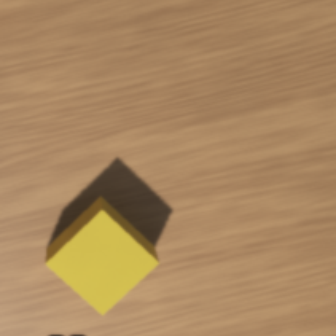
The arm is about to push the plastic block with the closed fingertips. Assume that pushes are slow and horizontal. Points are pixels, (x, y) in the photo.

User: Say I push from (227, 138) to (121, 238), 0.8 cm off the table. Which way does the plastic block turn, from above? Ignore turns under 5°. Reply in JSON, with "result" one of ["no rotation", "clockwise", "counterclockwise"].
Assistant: {"result": "no rotation"}
